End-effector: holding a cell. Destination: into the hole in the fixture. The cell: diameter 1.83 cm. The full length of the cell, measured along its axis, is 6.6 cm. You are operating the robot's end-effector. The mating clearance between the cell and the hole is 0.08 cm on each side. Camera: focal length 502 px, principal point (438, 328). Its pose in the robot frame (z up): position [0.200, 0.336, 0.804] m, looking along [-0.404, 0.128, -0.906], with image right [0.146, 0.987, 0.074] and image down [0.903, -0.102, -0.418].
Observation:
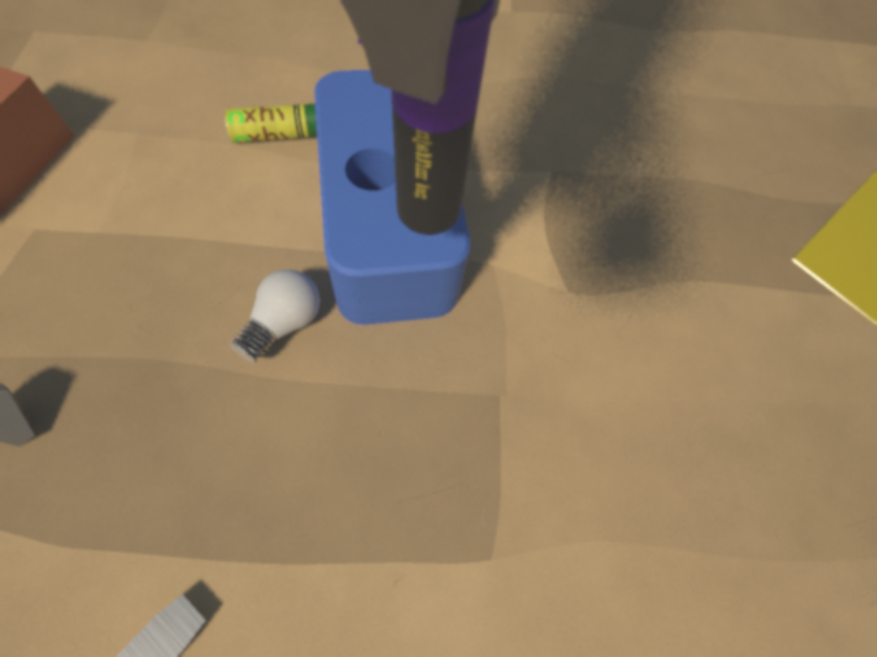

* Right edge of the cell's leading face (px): (460, 208)
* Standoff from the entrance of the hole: 26.5 mm
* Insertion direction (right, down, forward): [-0.07, 0.42, 0.91]
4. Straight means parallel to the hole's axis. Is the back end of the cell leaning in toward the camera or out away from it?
toward
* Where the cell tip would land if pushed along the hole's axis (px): (424, 258)
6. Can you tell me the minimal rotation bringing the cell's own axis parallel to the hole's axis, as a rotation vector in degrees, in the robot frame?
[-2, -4, 0]
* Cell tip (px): (428, 208)
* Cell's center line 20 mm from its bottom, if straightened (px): (433, 157)
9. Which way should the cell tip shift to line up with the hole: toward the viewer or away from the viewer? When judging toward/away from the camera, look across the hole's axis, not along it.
Away
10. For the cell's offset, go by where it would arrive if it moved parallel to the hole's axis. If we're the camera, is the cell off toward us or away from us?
toward us
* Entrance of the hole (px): (372, 169)
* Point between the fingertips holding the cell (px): (438, 50)
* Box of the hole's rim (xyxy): [344, 148, 400, 190]
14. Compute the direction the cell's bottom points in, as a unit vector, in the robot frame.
[-0.08, 0.03, -1.00]
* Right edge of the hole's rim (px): (400, 169)
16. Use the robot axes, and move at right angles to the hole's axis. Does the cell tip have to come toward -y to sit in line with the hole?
Yes
